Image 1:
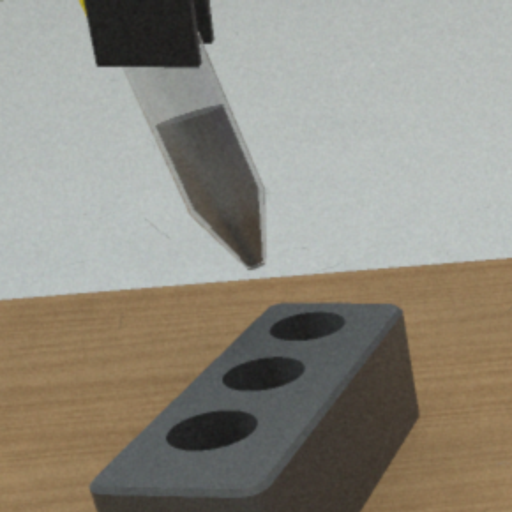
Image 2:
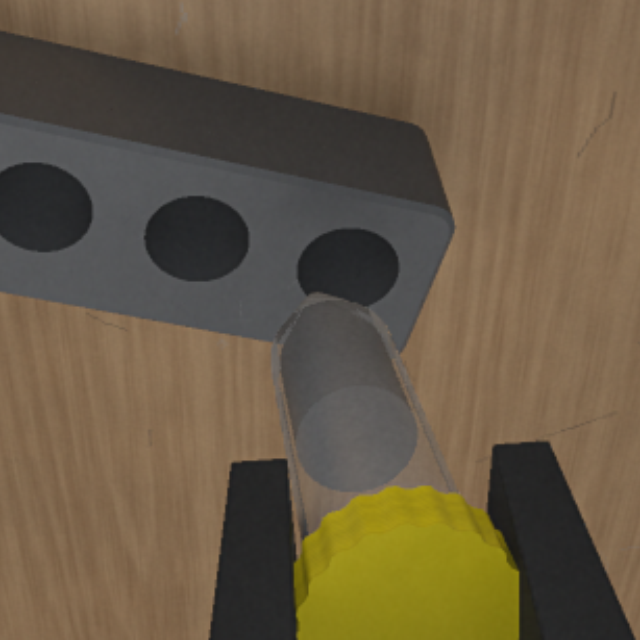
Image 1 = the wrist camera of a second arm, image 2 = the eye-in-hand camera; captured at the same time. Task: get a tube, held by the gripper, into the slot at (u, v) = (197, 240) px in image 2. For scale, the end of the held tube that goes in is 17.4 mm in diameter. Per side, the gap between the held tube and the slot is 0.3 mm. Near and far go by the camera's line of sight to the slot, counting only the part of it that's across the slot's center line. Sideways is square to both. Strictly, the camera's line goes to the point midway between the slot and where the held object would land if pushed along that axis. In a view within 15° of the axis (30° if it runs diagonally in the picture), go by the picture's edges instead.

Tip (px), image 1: (256, 266)
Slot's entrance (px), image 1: (264, 373)
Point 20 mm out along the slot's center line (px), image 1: (245, 290)
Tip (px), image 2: (316, 305)
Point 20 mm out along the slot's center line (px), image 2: (190, 316)
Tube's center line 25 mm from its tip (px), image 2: (343, 393)
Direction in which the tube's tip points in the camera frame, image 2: [-0.10, -0.30, 0.95]
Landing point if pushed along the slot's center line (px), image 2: (310, 235)
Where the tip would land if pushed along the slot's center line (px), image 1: (272, 339)
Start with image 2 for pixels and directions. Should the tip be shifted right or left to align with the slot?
Left
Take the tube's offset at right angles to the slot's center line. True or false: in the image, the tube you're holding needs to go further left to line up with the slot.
True
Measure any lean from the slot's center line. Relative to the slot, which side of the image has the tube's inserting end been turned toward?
Left
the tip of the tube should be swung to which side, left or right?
right
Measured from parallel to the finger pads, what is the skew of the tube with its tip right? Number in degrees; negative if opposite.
-5
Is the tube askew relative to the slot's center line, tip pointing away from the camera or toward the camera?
Away
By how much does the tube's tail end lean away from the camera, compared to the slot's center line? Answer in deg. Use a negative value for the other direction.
-12
